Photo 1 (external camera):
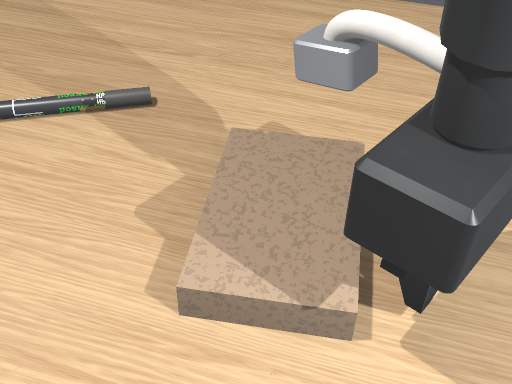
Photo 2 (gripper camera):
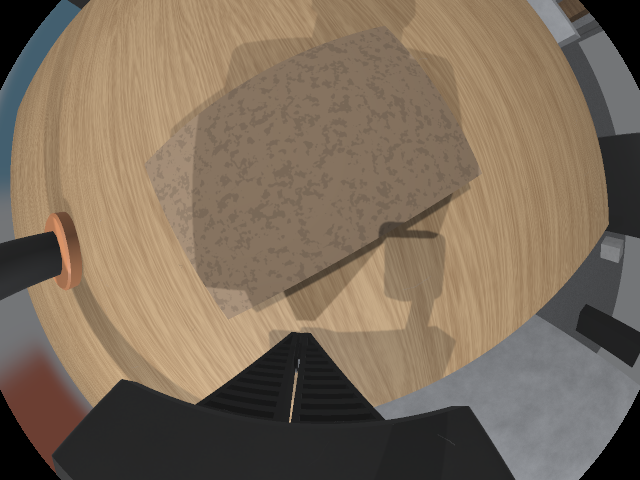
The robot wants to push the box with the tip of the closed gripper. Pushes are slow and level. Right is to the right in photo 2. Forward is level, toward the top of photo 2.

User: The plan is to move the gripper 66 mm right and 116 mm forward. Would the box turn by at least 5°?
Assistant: Yes.

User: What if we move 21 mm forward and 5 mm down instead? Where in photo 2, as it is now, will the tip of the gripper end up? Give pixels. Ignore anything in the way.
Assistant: (300, 306)

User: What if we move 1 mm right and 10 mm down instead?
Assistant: (303, 330)

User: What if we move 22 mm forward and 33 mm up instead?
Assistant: (293, 342)
